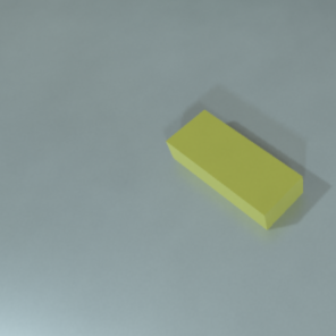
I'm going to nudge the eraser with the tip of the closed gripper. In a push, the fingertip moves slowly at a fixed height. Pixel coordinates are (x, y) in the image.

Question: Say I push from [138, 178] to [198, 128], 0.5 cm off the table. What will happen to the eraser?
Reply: It slides, and turns clockwise by about 30° (seen from above).
